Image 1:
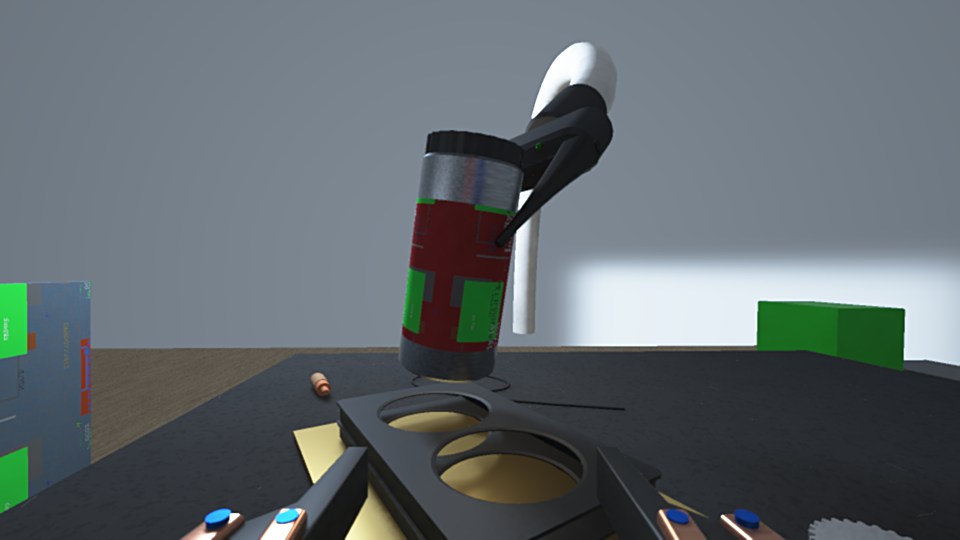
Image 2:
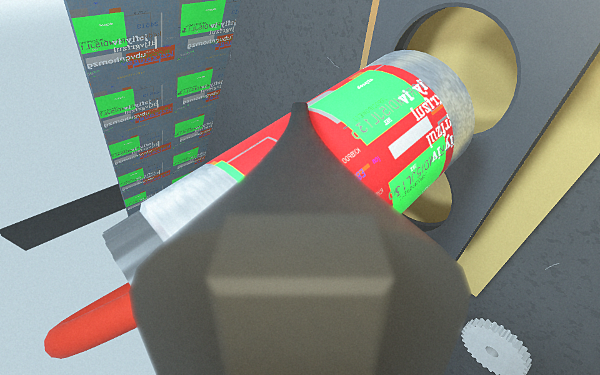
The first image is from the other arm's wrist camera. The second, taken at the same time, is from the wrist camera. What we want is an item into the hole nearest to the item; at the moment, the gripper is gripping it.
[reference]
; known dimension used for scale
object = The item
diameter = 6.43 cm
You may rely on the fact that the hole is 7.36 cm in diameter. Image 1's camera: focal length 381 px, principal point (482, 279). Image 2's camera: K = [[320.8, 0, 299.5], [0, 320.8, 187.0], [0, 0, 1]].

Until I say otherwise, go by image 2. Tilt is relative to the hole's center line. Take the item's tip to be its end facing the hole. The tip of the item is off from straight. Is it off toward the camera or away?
toward
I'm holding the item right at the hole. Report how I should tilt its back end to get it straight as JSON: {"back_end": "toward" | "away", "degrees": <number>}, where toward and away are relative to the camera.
{"back_end": "toward", "degrees": 5}
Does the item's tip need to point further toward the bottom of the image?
Yes
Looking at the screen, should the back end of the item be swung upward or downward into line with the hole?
upward
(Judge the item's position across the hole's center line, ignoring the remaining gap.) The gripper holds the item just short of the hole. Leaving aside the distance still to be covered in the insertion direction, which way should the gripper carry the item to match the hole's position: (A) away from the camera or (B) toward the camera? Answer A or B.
B
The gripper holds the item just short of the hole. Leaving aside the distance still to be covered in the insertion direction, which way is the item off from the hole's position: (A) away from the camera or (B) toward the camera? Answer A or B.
A
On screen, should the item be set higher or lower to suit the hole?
higher
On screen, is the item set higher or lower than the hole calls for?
lower
